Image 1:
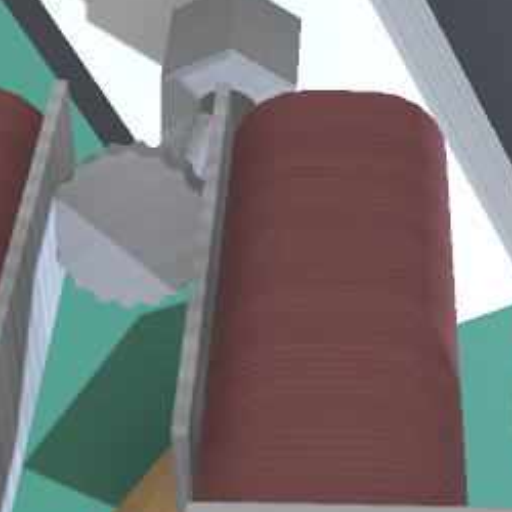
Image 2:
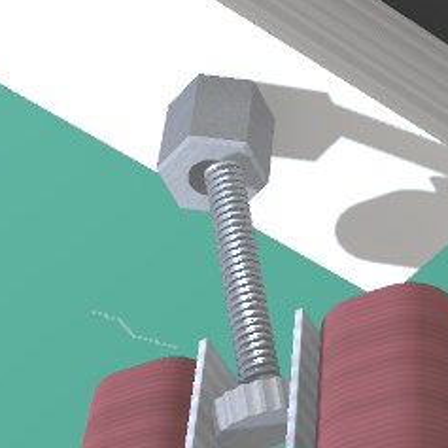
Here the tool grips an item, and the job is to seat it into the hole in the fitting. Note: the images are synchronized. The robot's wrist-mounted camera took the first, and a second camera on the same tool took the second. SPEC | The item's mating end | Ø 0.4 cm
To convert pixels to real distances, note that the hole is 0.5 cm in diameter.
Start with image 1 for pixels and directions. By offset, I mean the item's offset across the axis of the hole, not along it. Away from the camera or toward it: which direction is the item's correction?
Toward the camera.
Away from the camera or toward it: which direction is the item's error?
Away from the camera.
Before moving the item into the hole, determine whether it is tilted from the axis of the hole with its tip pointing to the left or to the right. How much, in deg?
right, 7.0 degrees
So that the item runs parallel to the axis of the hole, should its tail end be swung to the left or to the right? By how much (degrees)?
right, 7.0 degrees
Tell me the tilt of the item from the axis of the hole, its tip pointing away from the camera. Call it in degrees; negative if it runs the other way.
21.9
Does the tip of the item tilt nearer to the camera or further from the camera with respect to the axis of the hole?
further
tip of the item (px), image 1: (200, 137)
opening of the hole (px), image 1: (227, 117)
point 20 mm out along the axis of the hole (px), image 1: (205, 290)
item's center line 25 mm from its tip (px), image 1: (134, 223)
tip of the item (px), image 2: (223, 169)
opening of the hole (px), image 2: (212, 178)
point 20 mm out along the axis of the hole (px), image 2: (190, 332)
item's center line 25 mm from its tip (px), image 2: (265, 412)
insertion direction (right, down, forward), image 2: [-0.01, -0.53, 0.84]
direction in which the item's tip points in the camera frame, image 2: [-0.23, -0.77, 0.60]
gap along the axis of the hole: 0.8 mm
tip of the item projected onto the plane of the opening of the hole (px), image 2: (223, 163)
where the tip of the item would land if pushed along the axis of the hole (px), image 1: (201, 130)
